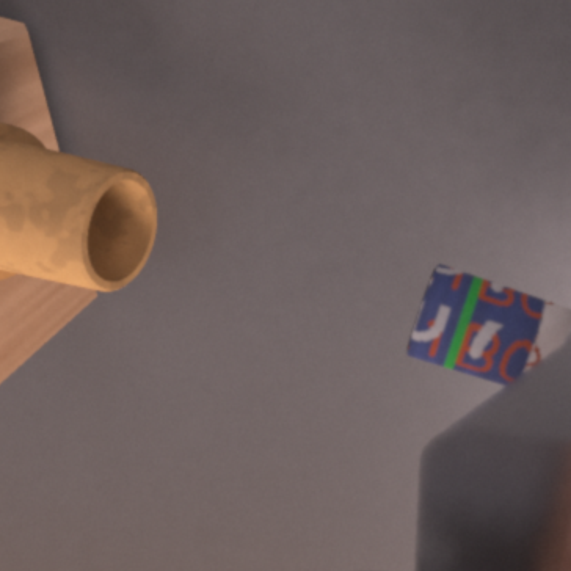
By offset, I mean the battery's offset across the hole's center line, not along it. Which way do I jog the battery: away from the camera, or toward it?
away

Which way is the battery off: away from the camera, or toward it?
toward

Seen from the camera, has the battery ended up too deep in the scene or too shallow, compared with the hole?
Too shallow

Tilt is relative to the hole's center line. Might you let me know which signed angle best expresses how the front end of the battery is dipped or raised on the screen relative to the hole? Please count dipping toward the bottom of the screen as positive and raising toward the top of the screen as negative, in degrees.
-6°

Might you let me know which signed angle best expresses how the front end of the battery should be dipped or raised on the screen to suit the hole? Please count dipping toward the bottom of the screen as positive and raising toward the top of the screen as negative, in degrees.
+6°

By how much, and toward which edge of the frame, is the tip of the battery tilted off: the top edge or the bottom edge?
6° toward the top edge

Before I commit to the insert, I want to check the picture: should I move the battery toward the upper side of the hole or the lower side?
Move it toward the upper side in the picture.

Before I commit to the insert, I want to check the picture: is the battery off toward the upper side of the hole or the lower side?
It's off toward the lower side in the picture.

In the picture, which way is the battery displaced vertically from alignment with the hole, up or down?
Down

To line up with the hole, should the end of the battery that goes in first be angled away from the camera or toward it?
away

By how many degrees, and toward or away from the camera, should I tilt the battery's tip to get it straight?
4 degrees, away from the camera.
